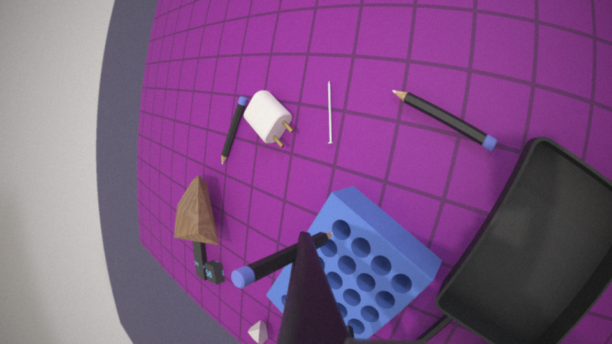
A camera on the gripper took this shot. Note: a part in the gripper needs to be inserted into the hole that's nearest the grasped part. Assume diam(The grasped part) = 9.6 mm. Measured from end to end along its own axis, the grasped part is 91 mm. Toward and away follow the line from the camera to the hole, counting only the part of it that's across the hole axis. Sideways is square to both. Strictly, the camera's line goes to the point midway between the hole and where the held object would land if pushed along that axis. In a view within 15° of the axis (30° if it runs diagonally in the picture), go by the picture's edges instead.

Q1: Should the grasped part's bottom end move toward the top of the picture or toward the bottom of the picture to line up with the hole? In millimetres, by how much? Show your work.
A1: Leading end at (332, 233), hole at (340, 230)
Gap along the axis ≈ 14.4 mm
Pushed straight in, it lands at (342, 228)
Its miss has a component of 1.3 px toward the top of the picture
Scale that way ≈ 1.29 px/mm
Offset = 1.3 / 1.29 = 1.0 mm
=> 1.0 mm down
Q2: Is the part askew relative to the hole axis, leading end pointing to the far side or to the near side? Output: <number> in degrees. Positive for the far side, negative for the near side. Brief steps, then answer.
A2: If it were straight, the part would be seen about 35° from end-on
It's seen about 35° from end-on
Its rear end leans 35 - 35 = 0°
=> 0
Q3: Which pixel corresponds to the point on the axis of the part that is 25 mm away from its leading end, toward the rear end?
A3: (313, 243)
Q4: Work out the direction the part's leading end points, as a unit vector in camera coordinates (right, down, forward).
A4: [0.58, -0.09, 0.81]
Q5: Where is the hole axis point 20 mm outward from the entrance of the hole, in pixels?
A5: (327, 237)
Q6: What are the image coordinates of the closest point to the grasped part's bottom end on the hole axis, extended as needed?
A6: (331, 235)
